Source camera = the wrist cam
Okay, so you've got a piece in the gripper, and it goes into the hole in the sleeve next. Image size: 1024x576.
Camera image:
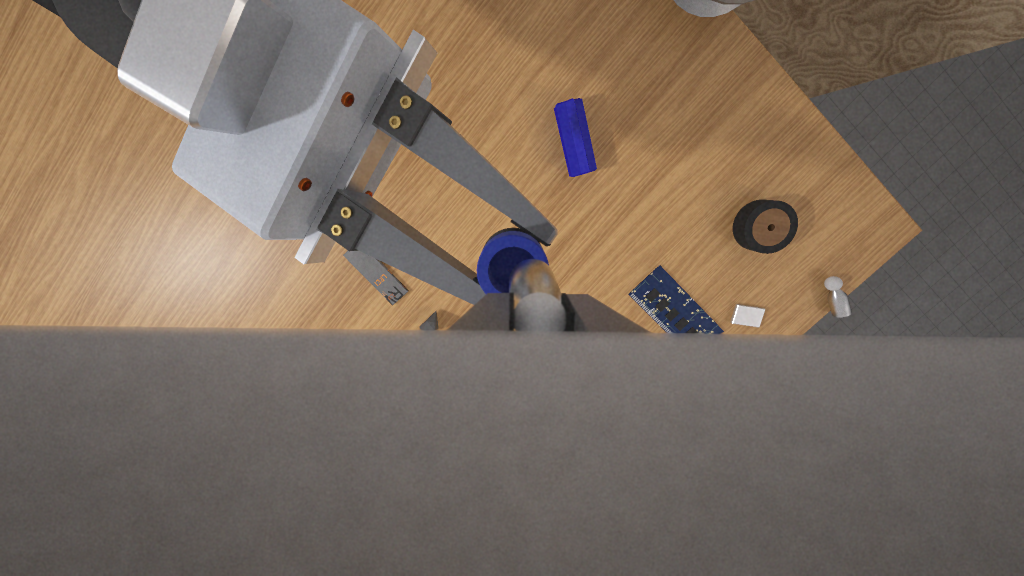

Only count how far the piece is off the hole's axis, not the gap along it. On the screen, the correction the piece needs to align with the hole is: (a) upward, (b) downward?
(a) upward

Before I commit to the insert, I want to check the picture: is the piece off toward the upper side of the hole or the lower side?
It's off toward the lower side in the picture.

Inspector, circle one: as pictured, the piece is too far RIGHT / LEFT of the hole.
Right

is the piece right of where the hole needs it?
yes

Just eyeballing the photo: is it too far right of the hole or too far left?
It's too far right.

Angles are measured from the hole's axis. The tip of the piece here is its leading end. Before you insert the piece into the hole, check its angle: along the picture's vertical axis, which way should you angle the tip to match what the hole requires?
Down

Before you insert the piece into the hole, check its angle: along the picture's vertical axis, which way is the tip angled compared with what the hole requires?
Up

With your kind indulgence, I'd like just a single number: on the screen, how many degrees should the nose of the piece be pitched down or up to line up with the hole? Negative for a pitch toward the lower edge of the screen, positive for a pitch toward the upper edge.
-4°
